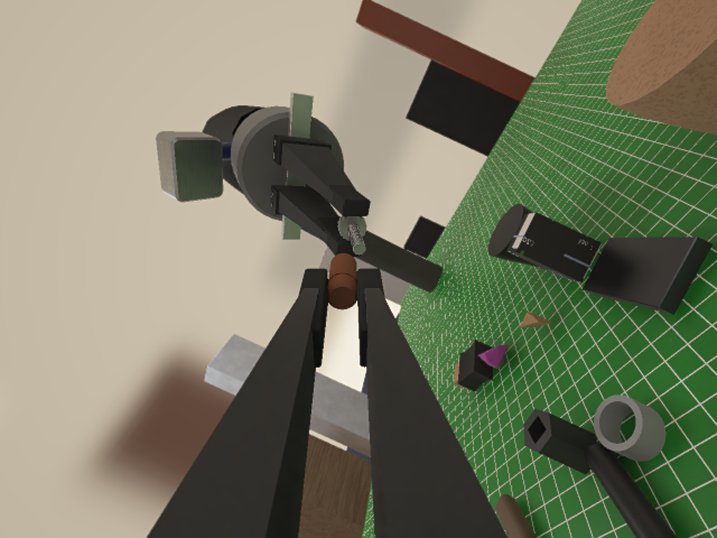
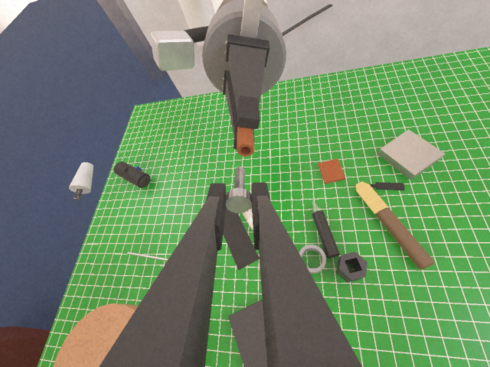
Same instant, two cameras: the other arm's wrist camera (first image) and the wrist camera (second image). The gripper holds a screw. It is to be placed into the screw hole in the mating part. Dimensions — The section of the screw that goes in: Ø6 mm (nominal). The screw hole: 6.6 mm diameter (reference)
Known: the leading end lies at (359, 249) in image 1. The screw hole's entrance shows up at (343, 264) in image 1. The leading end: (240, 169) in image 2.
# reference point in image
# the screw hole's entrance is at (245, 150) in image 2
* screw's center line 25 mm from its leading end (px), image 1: (352, 227)
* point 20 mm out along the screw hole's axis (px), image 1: (344, 245)
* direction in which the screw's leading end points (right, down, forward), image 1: [0.14, 0.48, -0.86]
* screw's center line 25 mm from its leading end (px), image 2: (238, 199)
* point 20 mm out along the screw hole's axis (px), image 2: (246, 174)
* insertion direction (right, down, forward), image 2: [-0.01, -0.76, 0.65]
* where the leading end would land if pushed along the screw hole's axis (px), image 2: (240, 158)
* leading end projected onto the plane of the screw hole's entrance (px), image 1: (360, 259)
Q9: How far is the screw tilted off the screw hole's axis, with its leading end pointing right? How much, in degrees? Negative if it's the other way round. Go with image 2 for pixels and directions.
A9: 1
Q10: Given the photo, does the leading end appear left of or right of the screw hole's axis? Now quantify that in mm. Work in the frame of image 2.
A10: left, 3.5 mm
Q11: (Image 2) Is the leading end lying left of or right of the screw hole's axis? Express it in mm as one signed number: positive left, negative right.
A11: 3.5
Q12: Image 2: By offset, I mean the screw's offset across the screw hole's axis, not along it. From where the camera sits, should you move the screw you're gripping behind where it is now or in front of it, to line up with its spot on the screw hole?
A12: In front
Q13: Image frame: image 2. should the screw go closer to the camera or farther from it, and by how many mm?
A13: closer to the camera, 6.5 mm
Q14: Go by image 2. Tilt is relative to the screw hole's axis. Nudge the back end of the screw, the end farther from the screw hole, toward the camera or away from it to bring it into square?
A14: Away from it
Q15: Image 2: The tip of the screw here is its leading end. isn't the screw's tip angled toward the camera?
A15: no
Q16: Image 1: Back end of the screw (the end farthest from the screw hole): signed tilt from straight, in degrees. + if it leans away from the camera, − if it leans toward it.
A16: -3°
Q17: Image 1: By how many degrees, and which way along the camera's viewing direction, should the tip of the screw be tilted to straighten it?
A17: 3° toward the camera
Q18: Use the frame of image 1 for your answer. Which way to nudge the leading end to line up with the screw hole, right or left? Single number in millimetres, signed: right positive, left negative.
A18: -6.9
